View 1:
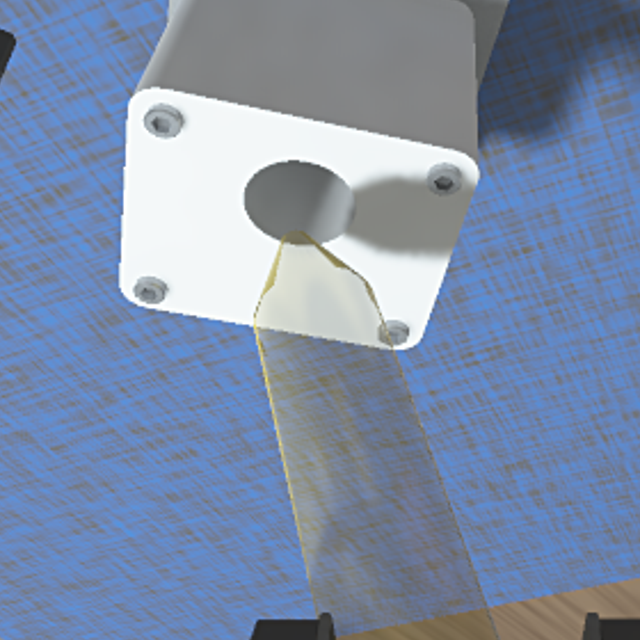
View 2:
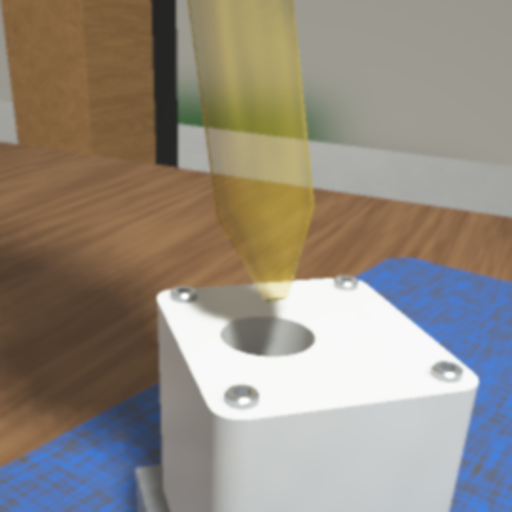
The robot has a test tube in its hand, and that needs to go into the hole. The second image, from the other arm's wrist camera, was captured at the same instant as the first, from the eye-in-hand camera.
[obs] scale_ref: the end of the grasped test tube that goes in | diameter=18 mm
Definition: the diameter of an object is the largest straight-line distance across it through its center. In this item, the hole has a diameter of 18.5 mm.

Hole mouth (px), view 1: (299, 204)
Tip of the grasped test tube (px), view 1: (294, 241)
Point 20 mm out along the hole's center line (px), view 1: (281, 292)
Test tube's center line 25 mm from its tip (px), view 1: (328, 357)
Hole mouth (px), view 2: (268, 335)
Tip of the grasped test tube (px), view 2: (276, 299)
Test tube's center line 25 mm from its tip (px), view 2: (259, 161)
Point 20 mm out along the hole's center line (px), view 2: (273, 234)
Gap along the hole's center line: 7.3 mm
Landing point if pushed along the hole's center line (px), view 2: (274, 334)
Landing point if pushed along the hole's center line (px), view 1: (300, 211)

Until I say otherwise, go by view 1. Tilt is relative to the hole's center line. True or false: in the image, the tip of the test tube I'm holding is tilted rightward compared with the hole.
False

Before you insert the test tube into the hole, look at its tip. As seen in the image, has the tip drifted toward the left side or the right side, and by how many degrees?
The left side, 18 degrees

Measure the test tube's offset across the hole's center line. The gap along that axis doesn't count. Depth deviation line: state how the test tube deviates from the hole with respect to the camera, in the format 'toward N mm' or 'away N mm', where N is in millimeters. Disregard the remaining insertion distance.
away 1.4 mm

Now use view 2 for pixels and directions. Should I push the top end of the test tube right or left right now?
Right

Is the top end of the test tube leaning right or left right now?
Left
